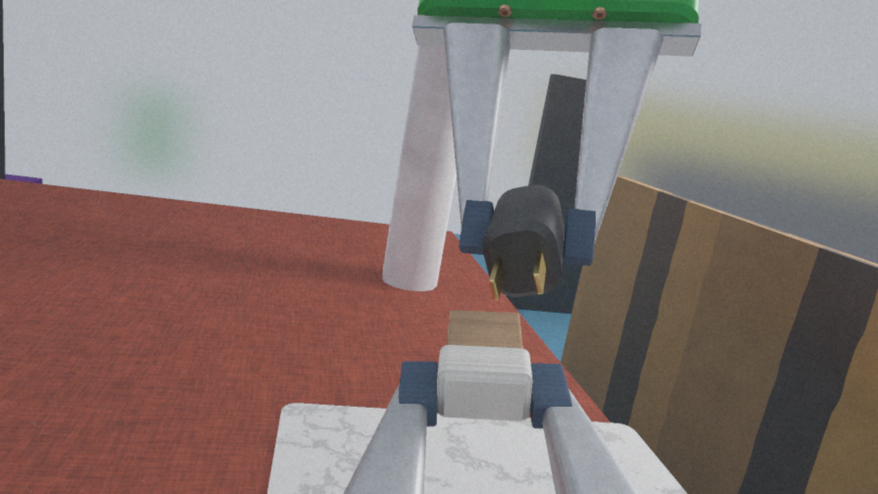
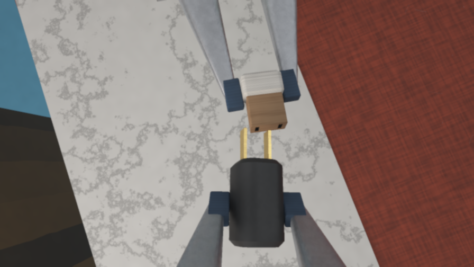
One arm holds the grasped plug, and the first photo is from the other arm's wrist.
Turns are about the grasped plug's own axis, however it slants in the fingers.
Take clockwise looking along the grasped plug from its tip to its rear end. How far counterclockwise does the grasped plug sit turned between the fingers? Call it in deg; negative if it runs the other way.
16

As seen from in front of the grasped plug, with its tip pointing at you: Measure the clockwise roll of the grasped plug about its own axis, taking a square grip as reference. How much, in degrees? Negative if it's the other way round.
-16

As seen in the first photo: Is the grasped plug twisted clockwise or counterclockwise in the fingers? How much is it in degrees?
16° counterclockwise
